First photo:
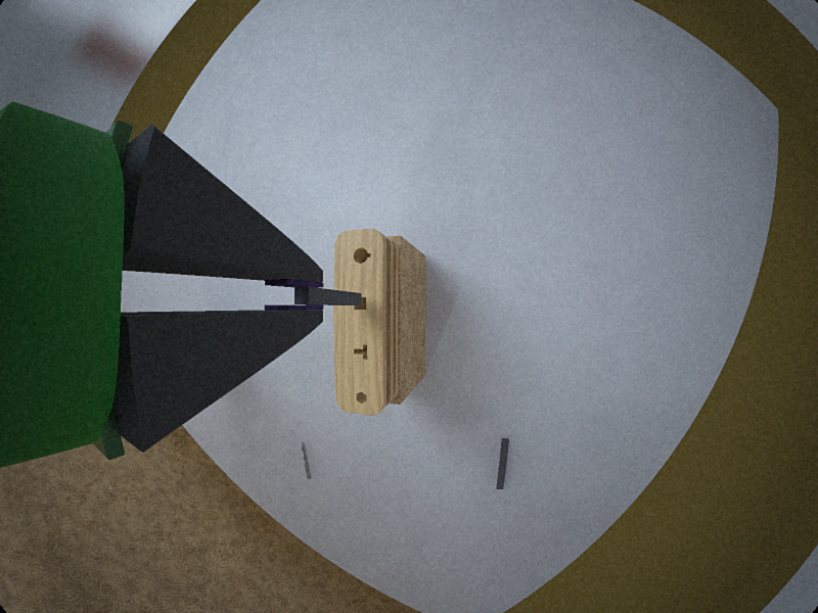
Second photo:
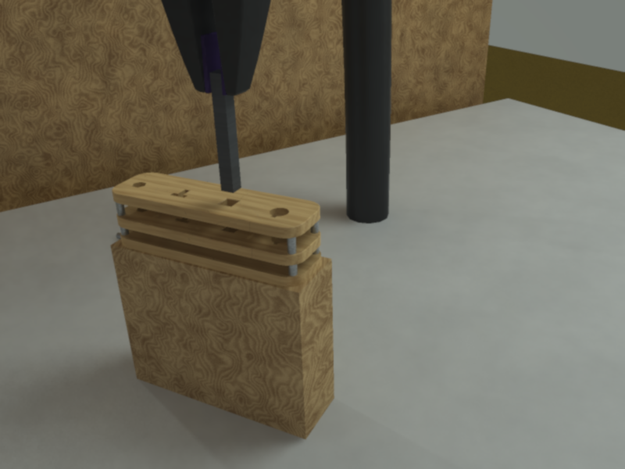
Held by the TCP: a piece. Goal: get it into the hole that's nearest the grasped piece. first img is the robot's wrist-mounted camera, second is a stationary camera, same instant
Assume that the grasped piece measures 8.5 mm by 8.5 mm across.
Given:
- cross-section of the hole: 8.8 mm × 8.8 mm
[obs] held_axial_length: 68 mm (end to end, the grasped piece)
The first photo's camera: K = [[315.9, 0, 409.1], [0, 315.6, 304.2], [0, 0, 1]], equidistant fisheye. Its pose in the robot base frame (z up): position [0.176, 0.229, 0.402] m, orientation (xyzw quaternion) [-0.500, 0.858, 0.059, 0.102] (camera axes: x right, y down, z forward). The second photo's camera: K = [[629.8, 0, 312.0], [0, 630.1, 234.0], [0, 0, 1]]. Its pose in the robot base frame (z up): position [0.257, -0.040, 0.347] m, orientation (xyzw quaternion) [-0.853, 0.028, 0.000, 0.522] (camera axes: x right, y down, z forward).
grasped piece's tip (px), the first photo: (355,299)
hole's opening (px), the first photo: (360,303)
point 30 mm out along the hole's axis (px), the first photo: (341,303)
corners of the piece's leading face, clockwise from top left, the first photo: (350,293), (361,293), (361,305), (349,305)
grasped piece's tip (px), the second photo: (231,189)
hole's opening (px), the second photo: (228,202)
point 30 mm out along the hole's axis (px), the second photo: (224,154)
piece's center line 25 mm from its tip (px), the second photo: (227,148)
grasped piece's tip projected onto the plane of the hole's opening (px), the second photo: (232,203)
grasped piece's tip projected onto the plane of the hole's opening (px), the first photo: (360,299)

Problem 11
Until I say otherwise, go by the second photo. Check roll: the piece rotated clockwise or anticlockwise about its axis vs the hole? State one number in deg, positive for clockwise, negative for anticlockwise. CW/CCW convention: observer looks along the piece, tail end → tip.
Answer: 0

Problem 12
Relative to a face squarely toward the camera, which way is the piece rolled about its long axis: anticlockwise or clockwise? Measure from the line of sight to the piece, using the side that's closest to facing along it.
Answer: clockwise

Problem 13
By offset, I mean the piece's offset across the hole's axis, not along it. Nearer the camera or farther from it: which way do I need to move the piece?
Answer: Farther from it.

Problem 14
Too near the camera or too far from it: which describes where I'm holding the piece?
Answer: Too near the camera.
